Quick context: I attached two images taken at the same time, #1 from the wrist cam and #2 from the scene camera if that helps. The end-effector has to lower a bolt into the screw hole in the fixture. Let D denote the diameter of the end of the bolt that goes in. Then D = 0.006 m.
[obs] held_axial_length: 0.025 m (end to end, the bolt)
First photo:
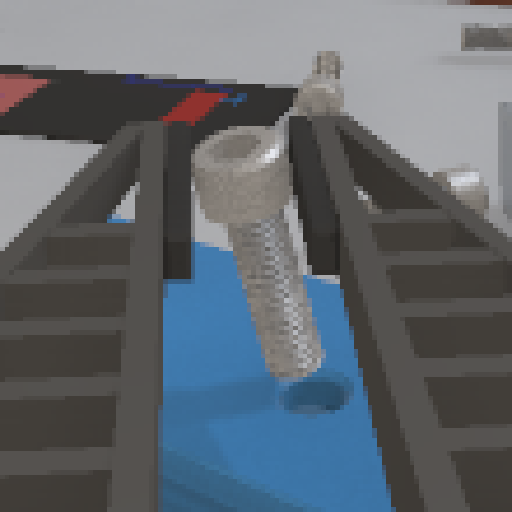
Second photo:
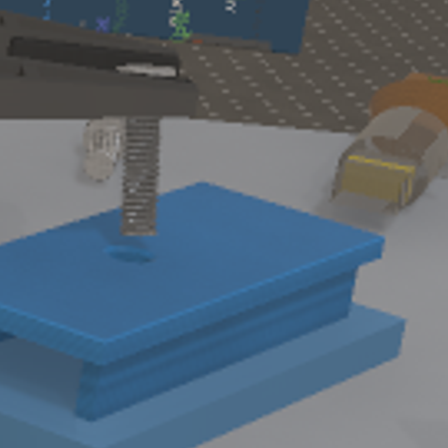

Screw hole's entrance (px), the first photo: [312, 391]
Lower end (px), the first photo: [295, 362]
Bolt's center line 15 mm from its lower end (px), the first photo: [260, 239]
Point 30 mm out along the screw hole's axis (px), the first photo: [296, 115]
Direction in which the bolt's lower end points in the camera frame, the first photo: [0.23, 0.90, 0.37]
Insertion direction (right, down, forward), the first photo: [0.06, 0.96, 0.29]
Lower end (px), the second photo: [138, 234]
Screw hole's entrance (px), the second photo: [129, 254]
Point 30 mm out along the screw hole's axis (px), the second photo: [162, 63]
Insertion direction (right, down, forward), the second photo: [-0.10, 0.91, 0.40]
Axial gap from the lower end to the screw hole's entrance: 2.8 mm
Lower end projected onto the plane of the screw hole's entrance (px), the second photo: [135, 251]
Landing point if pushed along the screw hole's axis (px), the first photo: [297, 386]
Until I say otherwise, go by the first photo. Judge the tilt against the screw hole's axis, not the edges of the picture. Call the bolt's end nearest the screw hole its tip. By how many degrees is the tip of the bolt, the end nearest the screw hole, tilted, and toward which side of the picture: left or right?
10° to the right
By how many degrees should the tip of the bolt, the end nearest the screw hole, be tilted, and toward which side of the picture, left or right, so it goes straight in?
10° to the left
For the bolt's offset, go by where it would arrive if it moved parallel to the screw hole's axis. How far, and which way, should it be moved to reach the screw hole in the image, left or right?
1.5 mm right
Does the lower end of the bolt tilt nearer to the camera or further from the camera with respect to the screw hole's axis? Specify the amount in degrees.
6° further
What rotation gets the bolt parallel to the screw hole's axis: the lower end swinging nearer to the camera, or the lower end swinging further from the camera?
Nearer
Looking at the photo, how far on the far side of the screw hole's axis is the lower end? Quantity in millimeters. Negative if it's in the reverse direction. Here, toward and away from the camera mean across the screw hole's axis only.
1.0
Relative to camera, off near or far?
Far
